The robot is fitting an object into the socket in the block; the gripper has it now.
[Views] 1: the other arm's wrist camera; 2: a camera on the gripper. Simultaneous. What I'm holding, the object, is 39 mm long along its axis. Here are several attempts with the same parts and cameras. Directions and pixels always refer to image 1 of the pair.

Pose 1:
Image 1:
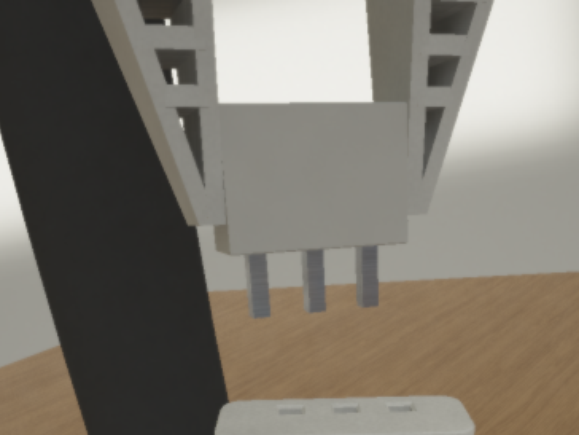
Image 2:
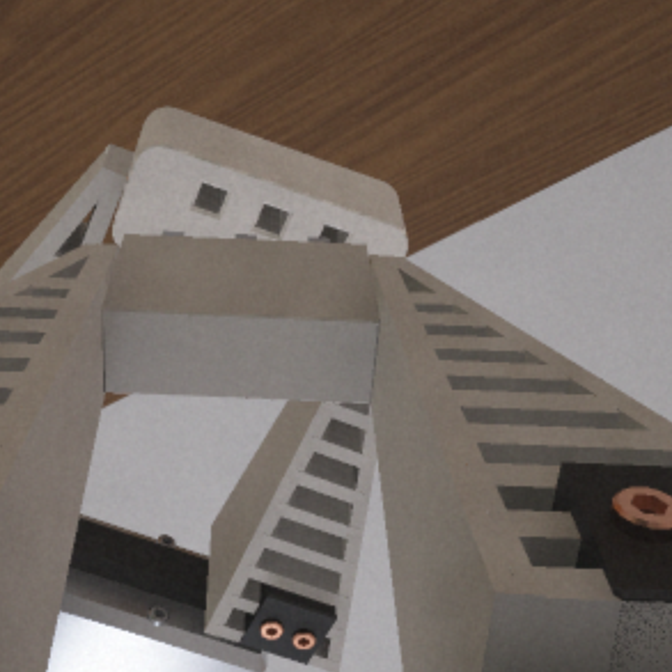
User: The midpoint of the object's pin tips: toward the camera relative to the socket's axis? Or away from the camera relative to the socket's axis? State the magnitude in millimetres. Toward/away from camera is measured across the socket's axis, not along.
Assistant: 3.4 mm away
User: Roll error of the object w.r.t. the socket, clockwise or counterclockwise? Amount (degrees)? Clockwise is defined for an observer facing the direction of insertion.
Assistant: 18.0° counterclockwise
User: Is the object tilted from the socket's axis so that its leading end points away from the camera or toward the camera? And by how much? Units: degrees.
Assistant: 3.3° toward
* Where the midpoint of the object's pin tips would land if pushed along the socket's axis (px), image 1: (317, 403)

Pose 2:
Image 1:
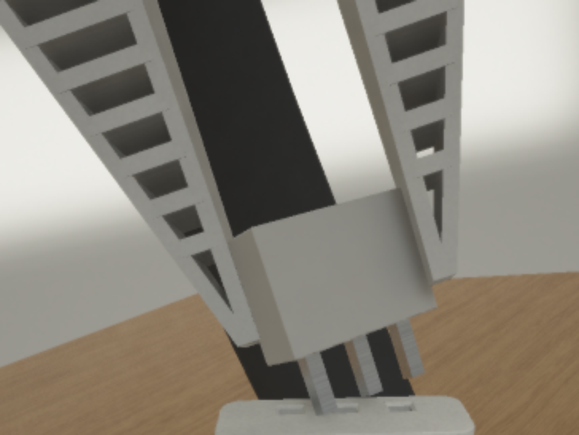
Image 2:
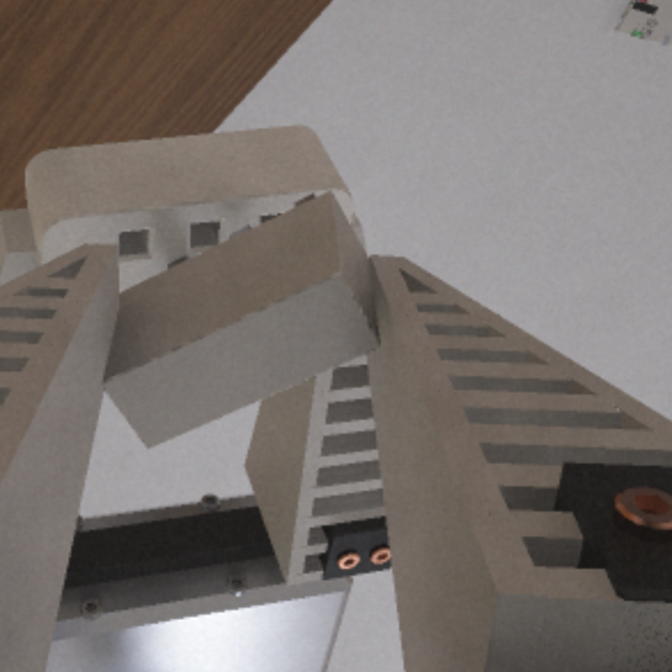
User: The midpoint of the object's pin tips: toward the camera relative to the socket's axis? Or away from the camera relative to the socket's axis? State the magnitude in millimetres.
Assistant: 1.5 mm away
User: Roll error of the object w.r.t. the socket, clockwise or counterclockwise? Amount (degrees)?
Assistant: 30.7° counterclockwise
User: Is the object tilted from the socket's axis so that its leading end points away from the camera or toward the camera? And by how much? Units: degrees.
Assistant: 10.5° toward
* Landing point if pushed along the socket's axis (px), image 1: (371, 405)
